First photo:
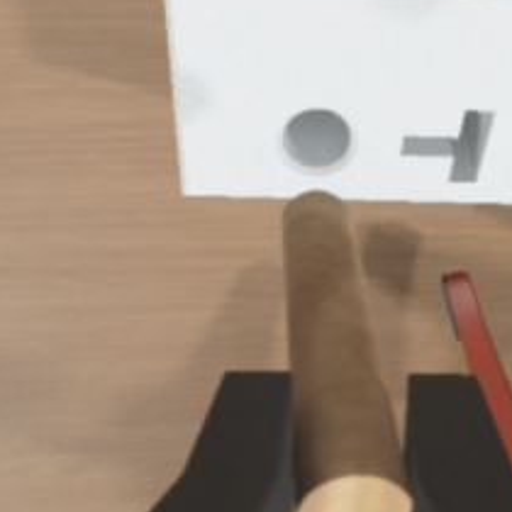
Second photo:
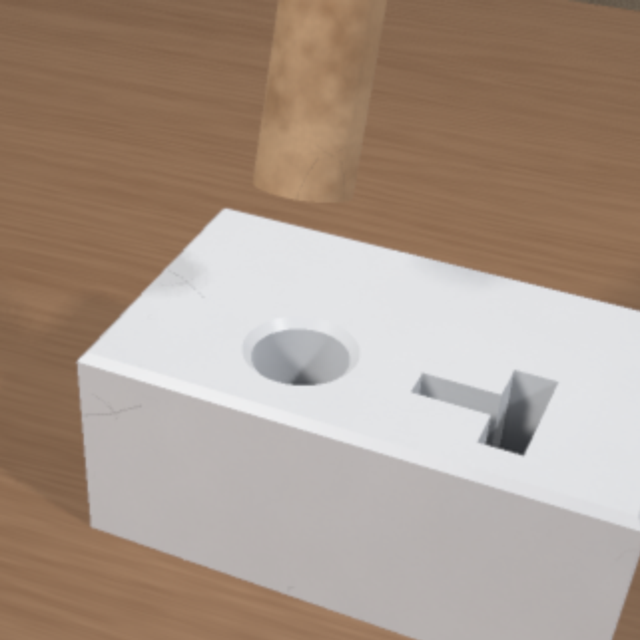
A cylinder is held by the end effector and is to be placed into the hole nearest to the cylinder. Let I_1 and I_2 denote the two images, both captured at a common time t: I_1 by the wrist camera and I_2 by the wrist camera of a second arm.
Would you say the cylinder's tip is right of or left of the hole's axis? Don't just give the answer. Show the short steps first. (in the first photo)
Tip at (316, 223), hole at (317, 143)
Gap along the axis ≈ 25.5 mm
Pushed straight in, it lands at (310, 138)
Its miss has a component of 6.1 px left
Scale that way ≈ 4.79 px/mm
Offset = 6.1 / 4.79 = 1.3 mm
Final answer: left
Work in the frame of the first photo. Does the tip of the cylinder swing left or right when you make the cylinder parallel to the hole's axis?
right
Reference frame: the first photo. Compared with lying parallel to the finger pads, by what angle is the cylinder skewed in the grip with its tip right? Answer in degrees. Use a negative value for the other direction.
-5
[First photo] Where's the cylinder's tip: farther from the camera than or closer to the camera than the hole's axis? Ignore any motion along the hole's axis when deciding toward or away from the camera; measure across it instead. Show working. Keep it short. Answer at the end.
The first photo: tip at (316, 223), hole at (317, 143)
The second photo: tip at (302, 189), hole at (300, 349)
Let g be the gap along the axis, d the offset away from the first photo's camera, and s the offset to the right in the first photo
s ≈ -1.3 mm
In the first photo it looks 14.5 mm out along the axis: 0.6 g + 0.8 d = 14.5
In the second photo it looks 21.5 mm out along the axis: 0.81 g - 0.57 d - 0.14 s = 21.5
Solving: g = 25.6 mm, d = -1.1 mm
Final answer: closer
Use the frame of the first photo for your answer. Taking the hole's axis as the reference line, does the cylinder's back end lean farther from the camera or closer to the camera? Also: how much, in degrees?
closer, 18°
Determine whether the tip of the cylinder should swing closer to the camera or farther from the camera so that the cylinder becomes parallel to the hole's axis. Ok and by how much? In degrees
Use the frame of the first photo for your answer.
closer, 18°
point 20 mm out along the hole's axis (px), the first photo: (321, 208)
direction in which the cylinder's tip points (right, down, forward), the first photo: [-0.08, -0.63, 0.77]
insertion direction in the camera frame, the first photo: [-0.06, -0.83, 0.55]
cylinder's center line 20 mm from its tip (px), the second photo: (327, 35)
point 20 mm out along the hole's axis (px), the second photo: (307, 230)
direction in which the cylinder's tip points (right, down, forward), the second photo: [-0.13, 0.90, 0.42]
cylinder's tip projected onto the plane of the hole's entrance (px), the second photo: (294, 344)
